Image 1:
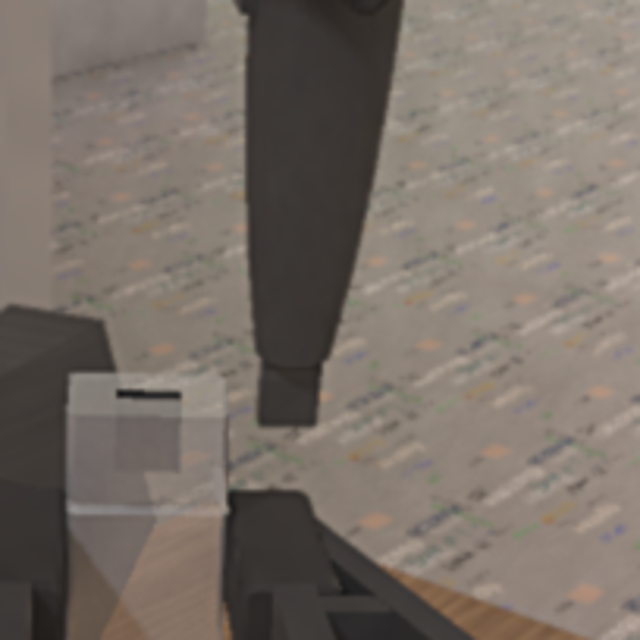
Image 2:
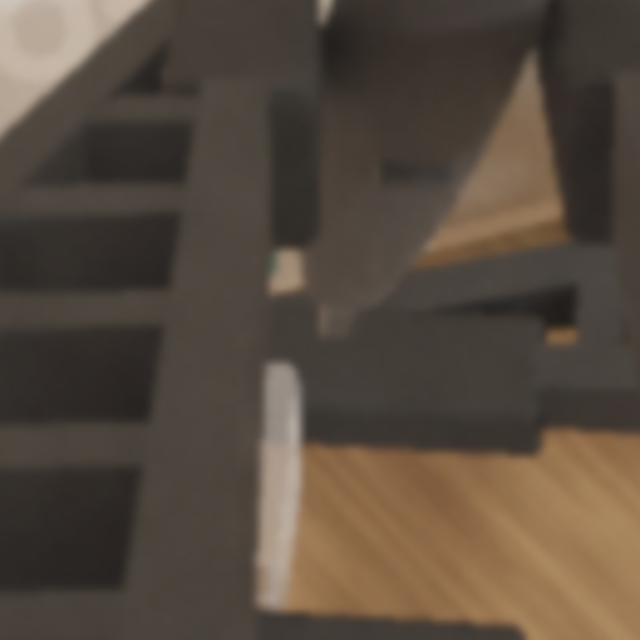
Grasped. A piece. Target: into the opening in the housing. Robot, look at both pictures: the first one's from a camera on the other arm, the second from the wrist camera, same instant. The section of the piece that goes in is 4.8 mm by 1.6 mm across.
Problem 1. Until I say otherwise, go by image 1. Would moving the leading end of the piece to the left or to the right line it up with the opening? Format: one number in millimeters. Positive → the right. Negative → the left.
-11
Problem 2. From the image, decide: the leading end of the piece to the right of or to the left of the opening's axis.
right
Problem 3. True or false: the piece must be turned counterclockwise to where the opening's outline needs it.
False
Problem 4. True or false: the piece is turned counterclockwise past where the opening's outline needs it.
True
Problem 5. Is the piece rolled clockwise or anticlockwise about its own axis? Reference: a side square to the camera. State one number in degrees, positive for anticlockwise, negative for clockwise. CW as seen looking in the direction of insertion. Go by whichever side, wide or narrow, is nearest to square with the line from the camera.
13
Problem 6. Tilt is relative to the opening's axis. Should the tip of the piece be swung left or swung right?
It should be swung right.
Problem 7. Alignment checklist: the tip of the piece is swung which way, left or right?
left
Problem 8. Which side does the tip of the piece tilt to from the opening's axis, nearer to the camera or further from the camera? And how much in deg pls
7° further
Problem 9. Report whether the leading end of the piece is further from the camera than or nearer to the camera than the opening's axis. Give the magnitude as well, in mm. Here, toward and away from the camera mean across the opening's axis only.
6 mm nearer
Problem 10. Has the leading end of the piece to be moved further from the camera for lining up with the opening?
yes
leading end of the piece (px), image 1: [285, 423]
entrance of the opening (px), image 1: [148, 394]
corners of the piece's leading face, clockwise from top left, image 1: [254, 418], [313, 418], [316, 427], [257, 428]
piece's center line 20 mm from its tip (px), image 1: [307, 190]
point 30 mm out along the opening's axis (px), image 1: [155, 34]
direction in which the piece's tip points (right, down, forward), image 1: [-0.04, 0.89, 0.45]
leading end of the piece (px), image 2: [332, 304]
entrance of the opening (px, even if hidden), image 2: [208, 457]
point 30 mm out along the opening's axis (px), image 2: [189, 292]
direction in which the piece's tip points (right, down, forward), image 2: [-0.14, 0.52, 0.85]
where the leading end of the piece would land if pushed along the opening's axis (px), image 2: [332, 306]
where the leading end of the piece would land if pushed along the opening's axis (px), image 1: [285, 426]
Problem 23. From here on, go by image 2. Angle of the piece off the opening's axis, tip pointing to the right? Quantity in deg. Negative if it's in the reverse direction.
-7
